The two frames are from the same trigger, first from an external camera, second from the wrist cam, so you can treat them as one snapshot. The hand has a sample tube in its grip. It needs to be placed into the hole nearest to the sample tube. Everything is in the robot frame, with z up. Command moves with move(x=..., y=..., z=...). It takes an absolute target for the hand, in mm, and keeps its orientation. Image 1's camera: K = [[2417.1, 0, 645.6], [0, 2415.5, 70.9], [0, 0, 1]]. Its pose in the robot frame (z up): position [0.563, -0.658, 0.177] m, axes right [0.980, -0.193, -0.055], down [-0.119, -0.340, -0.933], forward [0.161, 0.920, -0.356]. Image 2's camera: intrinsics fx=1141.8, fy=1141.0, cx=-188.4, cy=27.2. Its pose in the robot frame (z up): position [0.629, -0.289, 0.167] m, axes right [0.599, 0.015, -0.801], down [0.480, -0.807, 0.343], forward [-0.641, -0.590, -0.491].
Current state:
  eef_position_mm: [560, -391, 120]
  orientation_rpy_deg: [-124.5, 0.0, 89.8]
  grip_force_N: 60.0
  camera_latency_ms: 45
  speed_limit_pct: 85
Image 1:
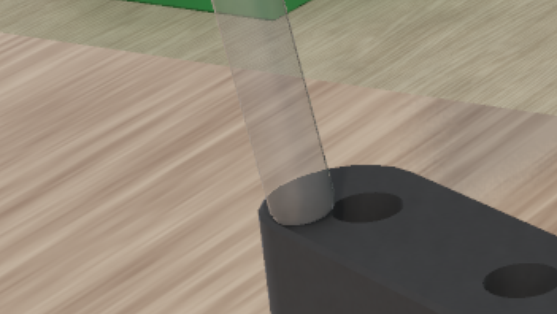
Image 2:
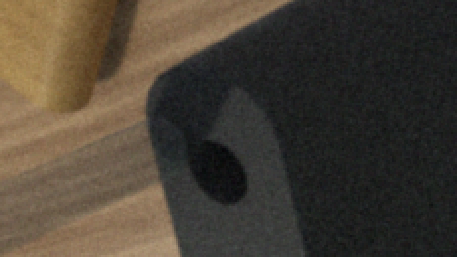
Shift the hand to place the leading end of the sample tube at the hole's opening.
move(x=567, y=-391, z=119)

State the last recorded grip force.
60.0 N
